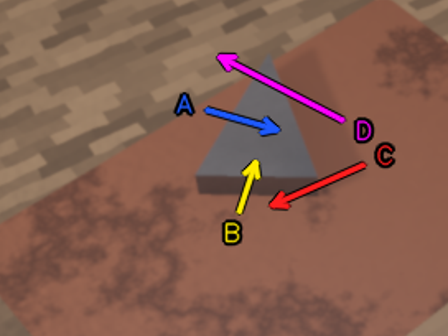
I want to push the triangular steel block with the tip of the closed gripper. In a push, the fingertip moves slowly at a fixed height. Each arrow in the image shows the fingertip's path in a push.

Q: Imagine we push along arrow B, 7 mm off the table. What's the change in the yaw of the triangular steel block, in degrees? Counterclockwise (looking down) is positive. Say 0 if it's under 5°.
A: 0
